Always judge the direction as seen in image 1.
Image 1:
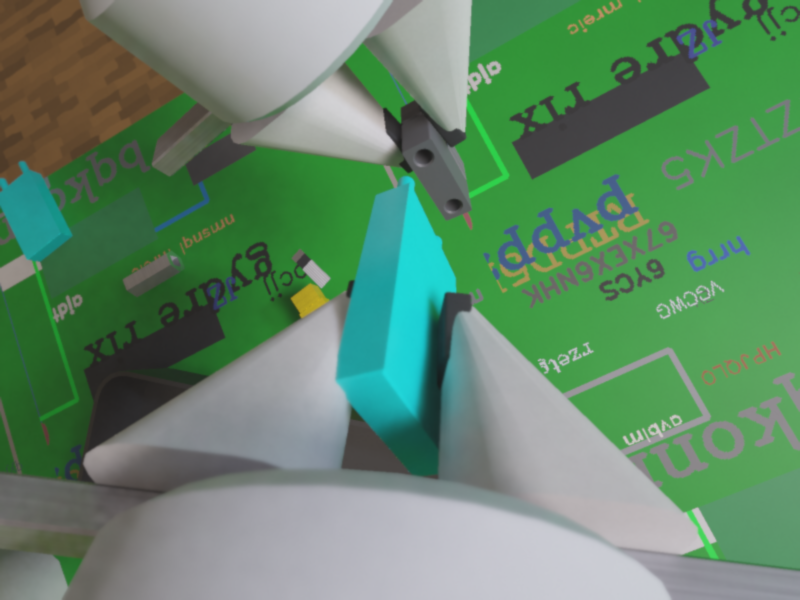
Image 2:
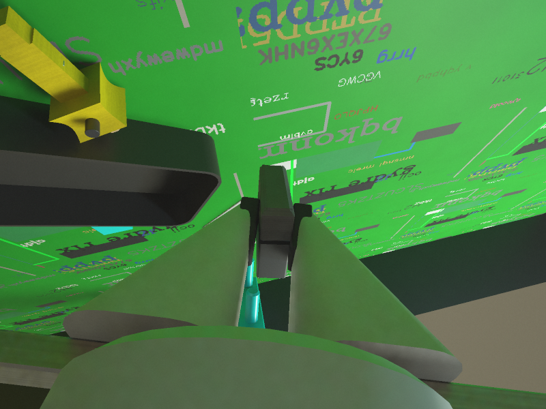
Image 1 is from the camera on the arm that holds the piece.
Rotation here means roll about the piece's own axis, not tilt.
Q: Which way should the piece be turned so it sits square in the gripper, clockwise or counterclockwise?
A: clockwise
